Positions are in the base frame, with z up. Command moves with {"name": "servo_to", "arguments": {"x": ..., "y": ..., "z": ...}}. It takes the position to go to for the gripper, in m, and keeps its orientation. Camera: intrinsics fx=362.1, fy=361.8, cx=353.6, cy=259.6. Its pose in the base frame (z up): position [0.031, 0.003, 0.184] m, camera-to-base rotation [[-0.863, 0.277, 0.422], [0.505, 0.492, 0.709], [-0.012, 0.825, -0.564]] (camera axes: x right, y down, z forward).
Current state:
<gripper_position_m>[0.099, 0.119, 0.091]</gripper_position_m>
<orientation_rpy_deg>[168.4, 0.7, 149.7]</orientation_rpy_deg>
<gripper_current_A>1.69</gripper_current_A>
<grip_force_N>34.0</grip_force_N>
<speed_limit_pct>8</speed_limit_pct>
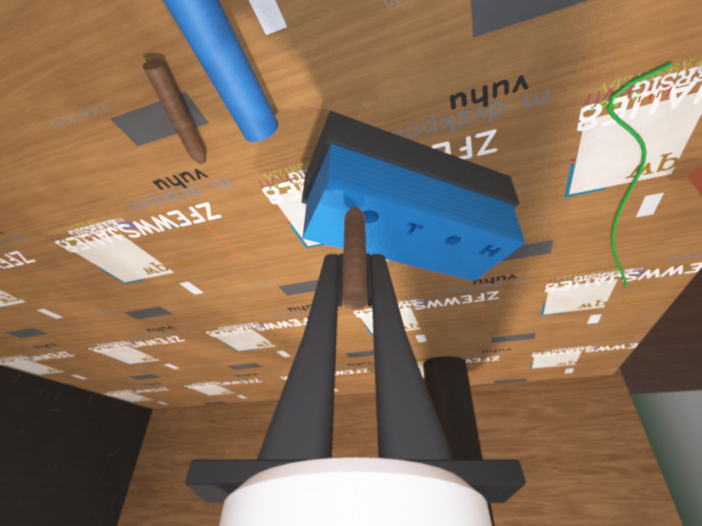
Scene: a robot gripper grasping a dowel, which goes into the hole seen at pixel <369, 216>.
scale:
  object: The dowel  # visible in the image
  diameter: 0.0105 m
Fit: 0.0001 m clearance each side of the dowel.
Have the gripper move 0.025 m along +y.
{"name": "servo_to", "arguments": {"x": 0.099, "y": 0.144, "z": 0.091}}
